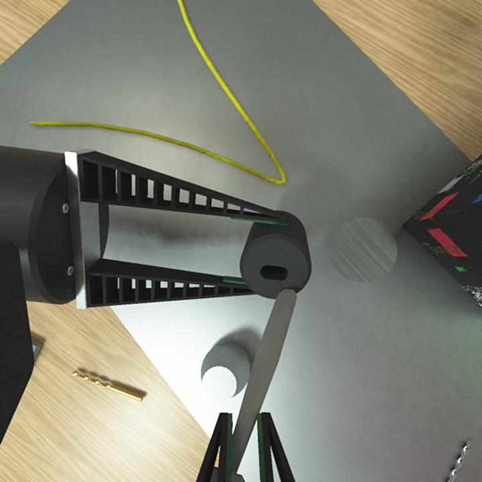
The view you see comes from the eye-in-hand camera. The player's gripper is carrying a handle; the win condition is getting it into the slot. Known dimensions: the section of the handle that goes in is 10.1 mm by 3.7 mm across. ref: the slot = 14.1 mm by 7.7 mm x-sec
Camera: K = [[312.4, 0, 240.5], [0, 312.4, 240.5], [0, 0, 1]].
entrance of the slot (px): [274, 272]
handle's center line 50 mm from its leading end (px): [260, 378]
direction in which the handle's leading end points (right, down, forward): [0.34, -0.55, 0.77]
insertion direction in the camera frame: [0.13, -0.34, 0.93]
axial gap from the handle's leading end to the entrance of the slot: 1.3 mm
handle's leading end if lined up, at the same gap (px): [274, 274]

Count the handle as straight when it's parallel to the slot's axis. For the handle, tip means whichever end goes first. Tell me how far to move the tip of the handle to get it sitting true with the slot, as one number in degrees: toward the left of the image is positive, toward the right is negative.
13°

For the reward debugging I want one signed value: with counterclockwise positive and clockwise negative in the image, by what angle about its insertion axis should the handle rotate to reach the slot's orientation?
-15°

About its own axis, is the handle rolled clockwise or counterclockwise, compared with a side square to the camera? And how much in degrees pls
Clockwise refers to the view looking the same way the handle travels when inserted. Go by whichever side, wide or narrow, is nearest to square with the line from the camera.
counterclockwise, 23 degrees

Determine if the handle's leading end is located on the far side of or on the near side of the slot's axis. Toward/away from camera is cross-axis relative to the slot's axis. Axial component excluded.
far side

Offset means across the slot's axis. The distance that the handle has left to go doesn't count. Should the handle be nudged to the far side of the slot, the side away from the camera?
No

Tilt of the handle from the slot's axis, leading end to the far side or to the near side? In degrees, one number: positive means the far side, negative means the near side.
-14

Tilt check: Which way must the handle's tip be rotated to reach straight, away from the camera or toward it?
The tip must be rotated 14° away from the camera.

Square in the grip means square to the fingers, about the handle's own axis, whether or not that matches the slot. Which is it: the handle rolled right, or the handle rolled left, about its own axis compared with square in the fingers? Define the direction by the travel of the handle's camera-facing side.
left

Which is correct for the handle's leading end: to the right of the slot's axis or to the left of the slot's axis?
right

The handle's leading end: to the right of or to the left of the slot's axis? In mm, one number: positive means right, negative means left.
7.8
